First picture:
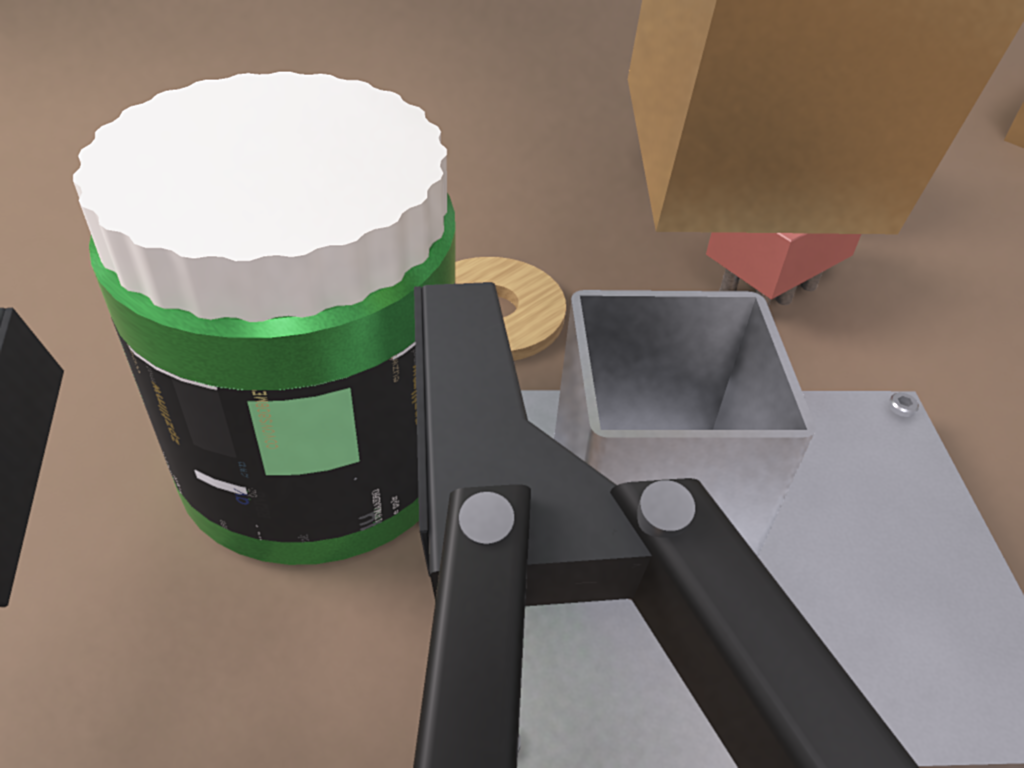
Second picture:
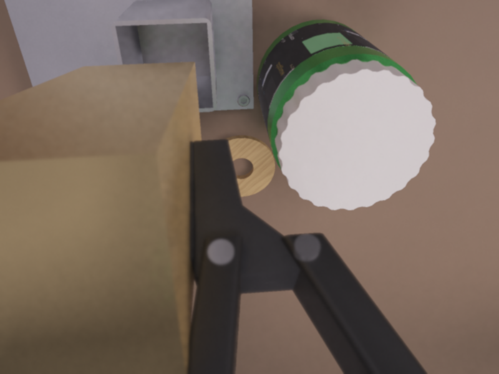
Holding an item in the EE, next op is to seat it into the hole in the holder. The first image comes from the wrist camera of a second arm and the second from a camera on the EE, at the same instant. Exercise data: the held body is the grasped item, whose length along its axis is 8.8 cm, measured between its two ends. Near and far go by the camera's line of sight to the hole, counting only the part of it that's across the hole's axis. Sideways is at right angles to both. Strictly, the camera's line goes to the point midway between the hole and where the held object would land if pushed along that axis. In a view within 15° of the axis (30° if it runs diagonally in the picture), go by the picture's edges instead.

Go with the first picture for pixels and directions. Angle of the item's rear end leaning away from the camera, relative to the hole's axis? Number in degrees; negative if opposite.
-9.3

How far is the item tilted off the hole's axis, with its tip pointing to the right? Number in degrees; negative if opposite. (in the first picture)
-3.3

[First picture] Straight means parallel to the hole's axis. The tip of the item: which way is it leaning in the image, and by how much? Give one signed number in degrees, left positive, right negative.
3.3°

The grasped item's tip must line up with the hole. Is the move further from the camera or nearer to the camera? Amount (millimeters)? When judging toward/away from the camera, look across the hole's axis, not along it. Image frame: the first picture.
5 mm nearer

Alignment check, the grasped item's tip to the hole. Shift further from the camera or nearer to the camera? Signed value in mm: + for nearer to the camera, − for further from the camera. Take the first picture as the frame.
5

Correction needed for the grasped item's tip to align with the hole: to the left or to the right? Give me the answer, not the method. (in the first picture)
Left

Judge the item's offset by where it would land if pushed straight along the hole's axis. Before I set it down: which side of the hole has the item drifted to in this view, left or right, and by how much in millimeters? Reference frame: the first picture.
Right, 2 millimeters

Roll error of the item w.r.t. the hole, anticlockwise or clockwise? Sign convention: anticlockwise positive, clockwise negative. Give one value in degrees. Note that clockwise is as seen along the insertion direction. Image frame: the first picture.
0.0

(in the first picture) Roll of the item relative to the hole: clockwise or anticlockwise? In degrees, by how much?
0.0°
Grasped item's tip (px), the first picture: (753, 151)
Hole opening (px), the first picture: (685, 357)
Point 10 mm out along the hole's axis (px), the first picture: (696, 314)
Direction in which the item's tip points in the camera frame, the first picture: [-0.05, 0.57, 0.82]
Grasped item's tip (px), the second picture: (147, 118)
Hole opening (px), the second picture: (167, 69)
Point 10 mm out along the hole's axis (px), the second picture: (164, 77)
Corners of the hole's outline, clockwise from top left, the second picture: (115, 25), (207, 22), (213, 107), (131, 111)
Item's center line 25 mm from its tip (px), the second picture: (132, 140)
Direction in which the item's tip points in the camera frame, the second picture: [-0.08, -0.40, 0.91]
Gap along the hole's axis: 38 mm
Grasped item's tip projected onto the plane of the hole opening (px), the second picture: (159, 79)
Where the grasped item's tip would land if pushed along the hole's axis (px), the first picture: (700, 343)

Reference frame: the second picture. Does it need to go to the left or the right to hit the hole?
right
